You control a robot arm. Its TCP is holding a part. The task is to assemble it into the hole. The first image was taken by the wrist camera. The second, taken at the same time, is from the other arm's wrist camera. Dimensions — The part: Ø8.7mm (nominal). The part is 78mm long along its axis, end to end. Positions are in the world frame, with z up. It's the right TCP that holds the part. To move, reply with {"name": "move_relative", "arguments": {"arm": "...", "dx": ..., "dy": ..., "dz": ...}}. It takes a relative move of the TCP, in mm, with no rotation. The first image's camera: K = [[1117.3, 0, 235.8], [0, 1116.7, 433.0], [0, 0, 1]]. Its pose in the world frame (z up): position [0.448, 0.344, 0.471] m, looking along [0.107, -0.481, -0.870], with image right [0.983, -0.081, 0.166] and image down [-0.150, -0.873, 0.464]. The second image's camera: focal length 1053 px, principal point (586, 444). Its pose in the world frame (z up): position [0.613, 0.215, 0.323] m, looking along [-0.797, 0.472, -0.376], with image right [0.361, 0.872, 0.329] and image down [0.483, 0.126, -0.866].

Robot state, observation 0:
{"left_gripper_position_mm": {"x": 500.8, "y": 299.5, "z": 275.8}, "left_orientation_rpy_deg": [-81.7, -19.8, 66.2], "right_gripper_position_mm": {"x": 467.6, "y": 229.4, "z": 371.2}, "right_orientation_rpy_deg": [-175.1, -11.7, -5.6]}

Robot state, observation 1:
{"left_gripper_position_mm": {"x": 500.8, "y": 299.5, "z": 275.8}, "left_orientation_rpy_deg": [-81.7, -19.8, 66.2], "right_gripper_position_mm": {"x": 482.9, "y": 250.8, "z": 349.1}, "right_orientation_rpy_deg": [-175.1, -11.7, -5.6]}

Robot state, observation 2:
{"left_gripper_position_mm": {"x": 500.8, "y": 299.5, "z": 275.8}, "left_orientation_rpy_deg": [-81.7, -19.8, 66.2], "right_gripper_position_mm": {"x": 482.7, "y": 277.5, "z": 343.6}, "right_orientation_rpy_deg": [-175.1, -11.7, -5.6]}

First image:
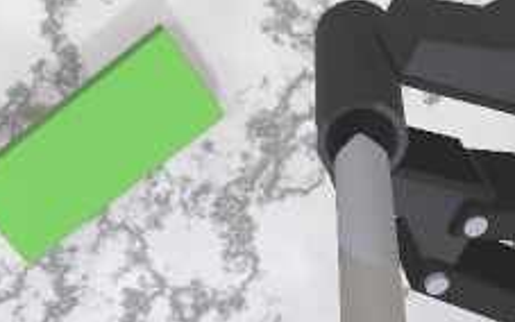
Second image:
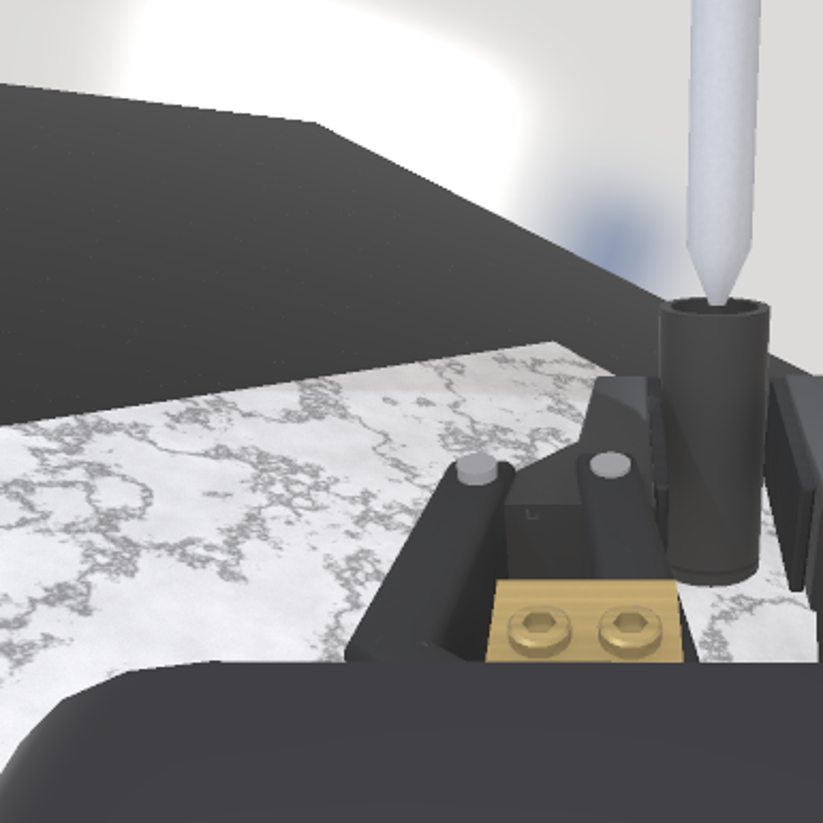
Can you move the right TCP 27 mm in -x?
{"name": "move_relative", "arguments": {"arm": "right", "dx": -27.0, "dy": 0.0, "dz": 0.0}}
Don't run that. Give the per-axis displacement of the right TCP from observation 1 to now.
{"x": -0.2, "y": 26.7, "z": -5.5}
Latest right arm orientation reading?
[-175.1, -11.7, -5.6]
